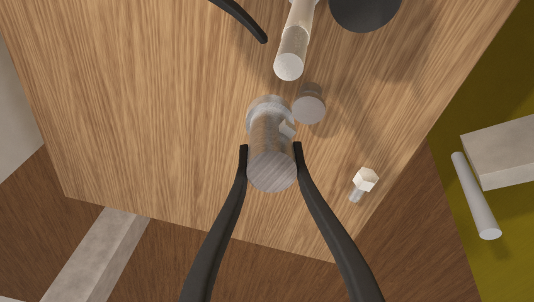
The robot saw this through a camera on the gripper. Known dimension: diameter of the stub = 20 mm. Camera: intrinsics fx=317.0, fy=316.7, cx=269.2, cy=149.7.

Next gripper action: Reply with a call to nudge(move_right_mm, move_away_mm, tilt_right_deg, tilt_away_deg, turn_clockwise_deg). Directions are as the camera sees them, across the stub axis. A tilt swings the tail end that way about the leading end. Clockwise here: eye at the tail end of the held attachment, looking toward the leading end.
nudge(3.8, -23.5, -8, 12, 0)
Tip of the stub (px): [288, 67]
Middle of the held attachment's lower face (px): [269, 116]
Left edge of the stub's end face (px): [273, 63]
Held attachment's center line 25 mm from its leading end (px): [270, 134]
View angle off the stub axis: 27.0°
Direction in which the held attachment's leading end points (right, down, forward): [-0.02, -0.51, 0.86]
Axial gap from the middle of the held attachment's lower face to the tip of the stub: 25.4 mm
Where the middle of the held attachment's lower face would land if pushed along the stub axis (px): [275, 95]
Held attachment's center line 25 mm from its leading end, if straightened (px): [262, 140]
